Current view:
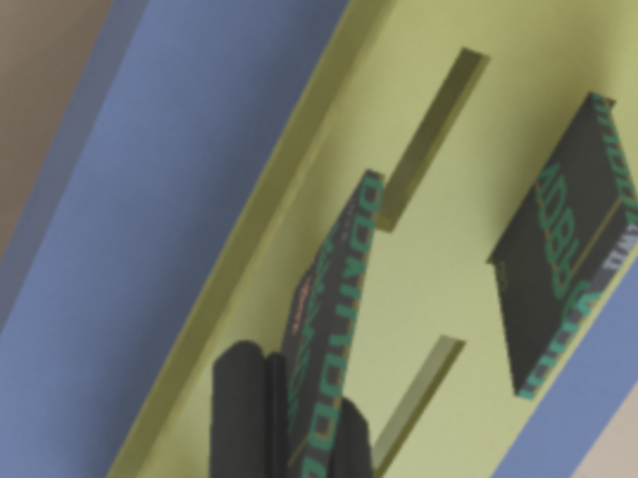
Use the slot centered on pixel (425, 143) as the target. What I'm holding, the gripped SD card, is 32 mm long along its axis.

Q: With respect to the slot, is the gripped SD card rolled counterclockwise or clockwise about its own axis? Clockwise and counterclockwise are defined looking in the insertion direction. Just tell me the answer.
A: Counterclockwise
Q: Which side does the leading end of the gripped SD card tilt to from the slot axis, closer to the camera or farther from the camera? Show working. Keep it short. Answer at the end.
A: Leading end at [338, 233]
20 mm back along its center line: [298, 409]
If it were straight, that would be at [340, 382]
The difference has a component of 29.8 px farther from the camera
At about 7.7 px/mm, that's 29.8 / 7.7 = 3.9 mm
Its tail end leans asin(3.9 / 20) = 11° that way, so its leading end points closer to the camera
Answer: Closer
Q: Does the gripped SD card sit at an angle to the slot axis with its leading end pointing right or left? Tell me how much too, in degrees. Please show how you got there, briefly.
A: Leading end at [338, 233]
20 mm back along its center line: [298, 409]
If it were straight, that would be at [340, 382]
The difference has a component of 44.1 px left
At about 10.71 px/mm, that's 44.1 / 10.71 = 4.1 mm
Its tail end leans asin(4.1 / 20) = 12° that way, so its leading end points right
Answer: Right, 12 deg
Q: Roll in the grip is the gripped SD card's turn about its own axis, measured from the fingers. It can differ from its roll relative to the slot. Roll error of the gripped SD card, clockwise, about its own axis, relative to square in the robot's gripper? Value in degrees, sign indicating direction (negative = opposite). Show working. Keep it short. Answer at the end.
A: Across its leading end, its midline runs from [329, 230] to [347, 236]
Square in the fingers, that would run from [331, 228] to [345, 238]
So it's rolled about 25° counterclockwise
Answer: -25
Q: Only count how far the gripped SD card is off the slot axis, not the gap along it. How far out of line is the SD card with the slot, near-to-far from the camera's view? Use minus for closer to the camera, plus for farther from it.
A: +8.5 mm
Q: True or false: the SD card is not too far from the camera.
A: False
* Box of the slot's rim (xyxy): [362, 46, 492, 234]
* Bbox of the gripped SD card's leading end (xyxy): [294, 166, 386, 294]
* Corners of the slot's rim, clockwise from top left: [462, 46], [492, 56], [391, 234], [362, 225]
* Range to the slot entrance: 14.7 cm
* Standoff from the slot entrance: 3.3 mm
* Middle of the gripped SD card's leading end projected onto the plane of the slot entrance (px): [338, 212]
